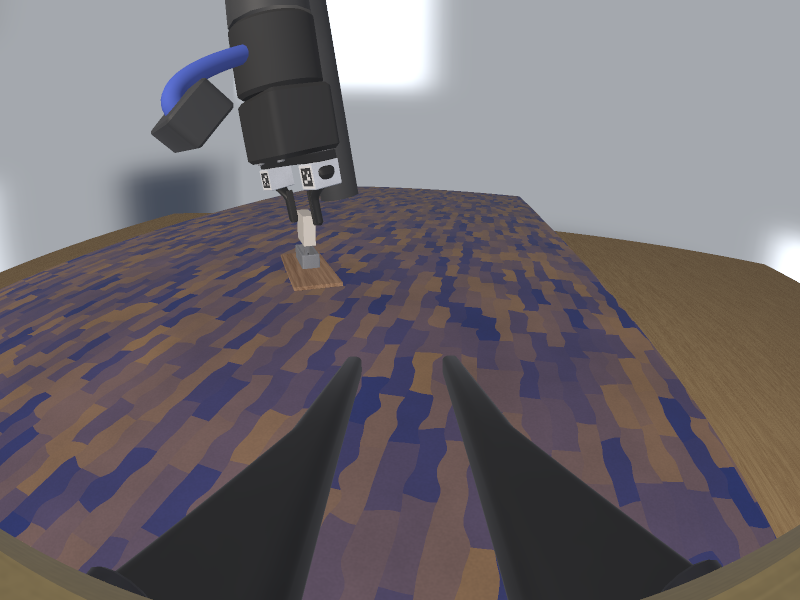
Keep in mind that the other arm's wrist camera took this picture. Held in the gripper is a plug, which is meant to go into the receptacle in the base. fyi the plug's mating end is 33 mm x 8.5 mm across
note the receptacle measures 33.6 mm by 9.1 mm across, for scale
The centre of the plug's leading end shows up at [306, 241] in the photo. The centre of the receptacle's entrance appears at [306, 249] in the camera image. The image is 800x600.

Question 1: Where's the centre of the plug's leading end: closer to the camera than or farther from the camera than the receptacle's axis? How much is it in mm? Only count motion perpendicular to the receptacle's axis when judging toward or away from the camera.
Unclear from this view: somewhere between 6 mm closer and 8 mm farther. A closer look or another angle would help.
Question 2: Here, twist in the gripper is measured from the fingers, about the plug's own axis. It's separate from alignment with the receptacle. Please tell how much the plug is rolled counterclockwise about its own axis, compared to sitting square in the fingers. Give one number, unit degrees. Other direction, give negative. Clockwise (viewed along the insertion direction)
-21
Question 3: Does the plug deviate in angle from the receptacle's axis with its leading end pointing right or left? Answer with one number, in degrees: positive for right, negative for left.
0
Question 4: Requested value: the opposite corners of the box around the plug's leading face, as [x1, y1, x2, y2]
[297, 236, 315, 246]
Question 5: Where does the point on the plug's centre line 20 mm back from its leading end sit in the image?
[305, 215]
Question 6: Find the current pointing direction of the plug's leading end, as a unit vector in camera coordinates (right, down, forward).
[-0.03, 0.93, 0.36]
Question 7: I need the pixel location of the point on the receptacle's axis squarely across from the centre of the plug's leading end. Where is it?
[306, 241]
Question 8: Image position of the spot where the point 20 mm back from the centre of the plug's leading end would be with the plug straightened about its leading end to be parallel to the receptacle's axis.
[305, 215]
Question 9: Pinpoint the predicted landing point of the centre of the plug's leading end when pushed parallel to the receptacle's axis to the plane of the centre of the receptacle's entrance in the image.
[306, 249]
